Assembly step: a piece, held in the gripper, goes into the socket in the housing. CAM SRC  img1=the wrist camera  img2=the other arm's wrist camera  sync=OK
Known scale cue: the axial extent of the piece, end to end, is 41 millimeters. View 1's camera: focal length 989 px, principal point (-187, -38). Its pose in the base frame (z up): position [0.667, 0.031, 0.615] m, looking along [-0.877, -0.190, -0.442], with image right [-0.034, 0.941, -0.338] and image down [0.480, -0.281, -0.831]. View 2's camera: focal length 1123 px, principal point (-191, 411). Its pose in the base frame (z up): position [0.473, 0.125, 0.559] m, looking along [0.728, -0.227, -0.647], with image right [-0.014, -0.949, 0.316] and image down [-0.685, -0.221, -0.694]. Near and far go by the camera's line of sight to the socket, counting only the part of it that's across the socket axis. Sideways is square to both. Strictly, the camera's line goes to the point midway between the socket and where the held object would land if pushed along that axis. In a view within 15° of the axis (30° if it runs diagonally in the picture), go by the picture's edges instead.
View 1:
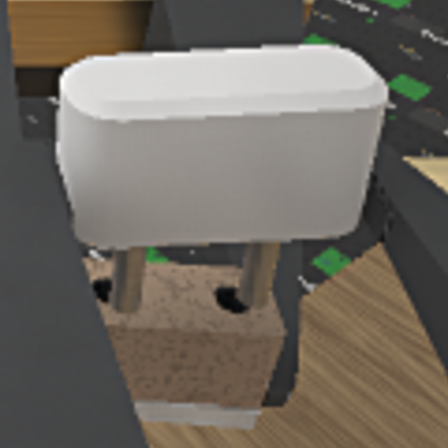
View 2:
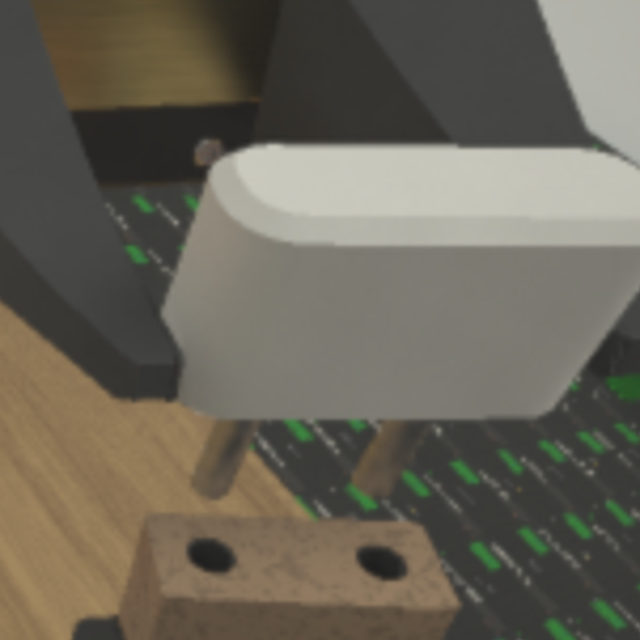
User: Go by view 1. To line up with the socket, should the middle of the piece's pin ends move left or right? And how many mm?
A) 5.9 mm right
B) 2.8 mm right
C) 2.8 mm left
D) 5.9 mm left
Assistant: C
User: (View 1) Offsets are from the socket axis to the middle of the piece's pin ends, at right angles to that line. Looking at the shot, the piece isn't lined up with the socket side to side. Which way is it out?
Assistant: Right
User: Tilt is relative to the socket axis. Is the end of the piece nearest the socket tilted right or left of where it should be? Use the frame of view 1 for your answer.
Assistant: right
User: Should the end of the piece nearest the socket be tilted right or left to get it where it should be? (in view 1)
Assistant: left
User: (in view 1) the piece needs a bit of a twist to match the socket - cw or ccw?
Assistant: cw
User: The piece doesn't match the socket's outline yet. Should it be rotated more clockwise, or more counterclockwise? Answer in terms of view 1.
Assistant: It should be rotated more clockwise.
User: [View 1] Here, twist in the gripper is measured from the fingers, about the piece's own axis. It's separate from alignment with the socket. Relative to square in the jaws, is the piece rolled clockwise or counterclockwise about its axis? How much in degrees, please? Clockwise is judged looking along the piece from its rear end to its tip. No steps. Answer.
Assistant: Clockwise, 0.3°
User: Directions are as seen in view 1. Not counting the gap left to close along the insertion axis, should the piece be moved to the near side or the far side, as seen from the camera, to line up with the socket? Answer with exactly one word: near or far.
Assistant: far
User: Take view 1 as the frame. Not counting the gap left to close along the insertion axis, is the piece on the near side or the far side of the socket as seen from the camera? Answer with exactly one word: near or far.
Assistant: near
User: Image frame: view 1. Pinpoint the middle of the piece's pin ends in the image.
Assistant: (188, 303)
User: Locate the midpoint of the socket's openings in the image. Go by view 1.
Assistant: (170, 295)
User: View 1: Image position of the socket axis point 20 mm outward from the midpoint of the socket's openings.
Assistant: (192, 203)
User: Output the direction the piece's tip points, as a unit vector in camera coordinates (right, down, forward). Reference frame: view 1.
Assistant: [0.06, 0.89, 0.45]
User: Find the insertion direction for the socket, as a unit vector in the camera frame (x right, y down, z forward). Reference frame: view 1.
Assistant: [0.02, 0.85, 0.52]
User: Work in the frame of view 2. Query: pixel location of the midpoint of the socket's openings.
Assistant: (296, 558)
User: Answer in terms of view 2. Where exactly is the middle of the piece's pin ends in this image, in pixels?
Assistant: (289, 487)
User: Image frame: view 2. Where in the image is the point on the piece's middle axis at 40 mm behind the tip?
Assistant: (444, 192)
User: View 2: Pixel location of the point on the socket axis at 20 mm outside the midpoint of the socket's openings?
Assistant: (350, 425)
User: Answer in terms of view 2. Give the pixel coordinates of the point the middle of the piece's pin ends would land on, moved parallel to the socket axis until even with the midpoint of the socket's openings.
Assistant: (276, 520)
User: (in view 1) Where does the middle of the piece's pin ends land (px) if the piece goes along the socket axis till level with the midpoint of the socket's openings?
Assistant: (182, 327)
